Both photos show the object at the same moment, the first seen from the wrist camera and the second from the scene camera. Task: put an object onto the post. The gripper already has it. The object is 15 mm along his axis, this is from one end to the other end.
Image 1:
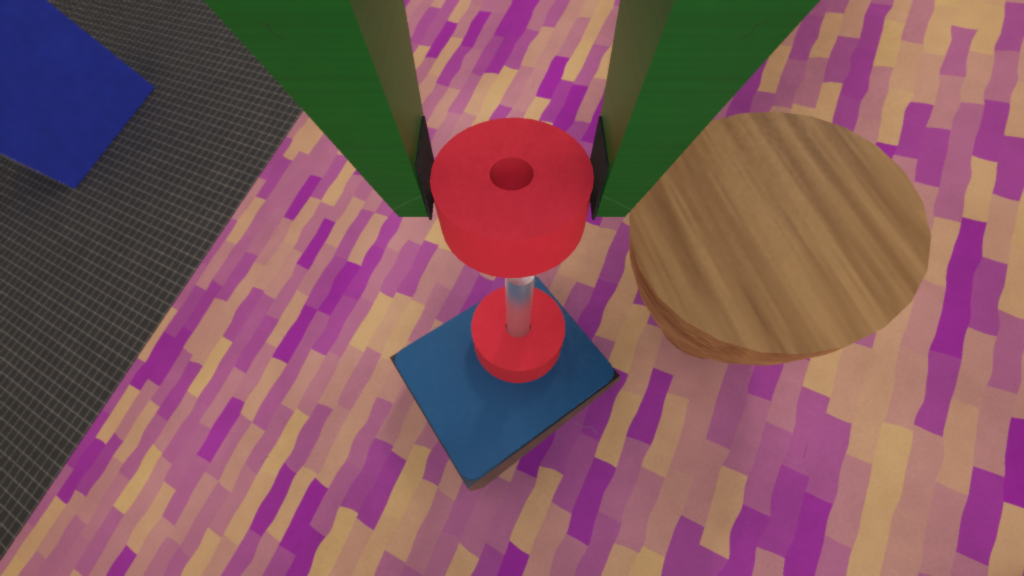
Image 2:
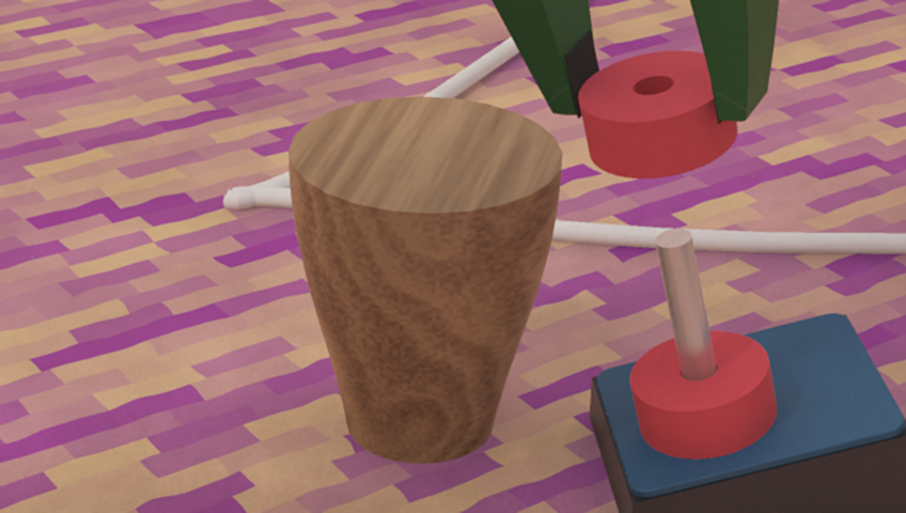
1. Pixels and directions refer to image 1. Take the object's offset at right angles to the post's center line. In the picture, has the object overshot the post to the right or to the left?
It has overshot to the left.
